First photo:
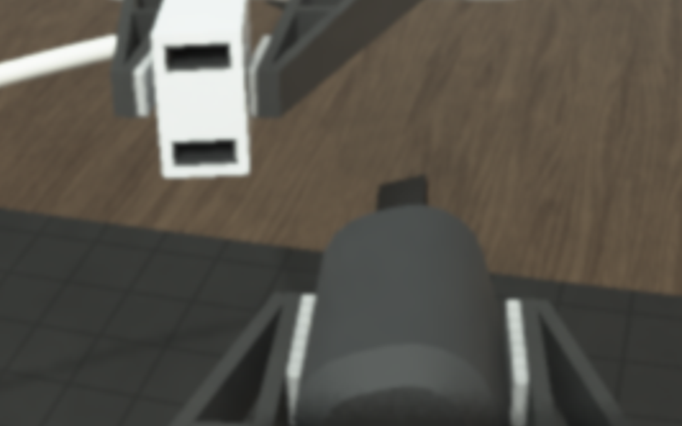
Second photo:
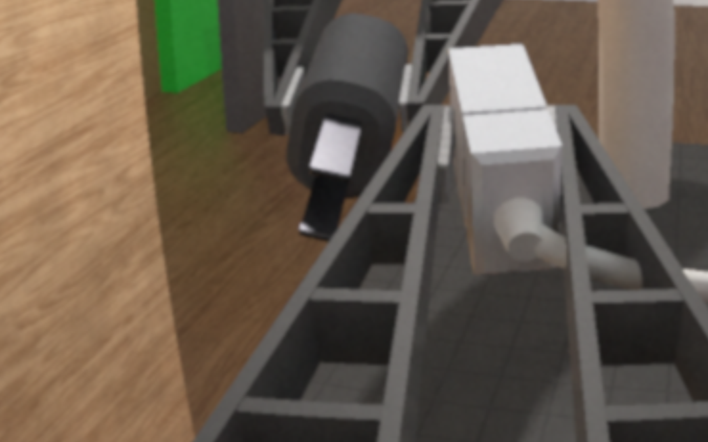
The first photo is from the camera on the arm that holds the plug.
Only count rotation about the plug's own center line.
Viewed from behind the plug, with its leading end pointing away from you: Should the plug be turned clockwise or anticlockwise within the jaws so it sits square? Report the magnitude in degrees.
16° clockwise

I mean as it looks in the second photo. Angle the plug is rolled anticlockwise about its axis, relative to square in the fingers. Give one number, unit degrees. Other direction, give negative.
-16

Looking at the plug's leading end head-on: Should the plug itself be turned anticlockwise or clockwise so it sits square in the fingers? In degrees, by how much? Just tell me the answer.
16° anticlockwise

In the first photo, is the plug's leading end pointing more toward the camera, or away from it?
away
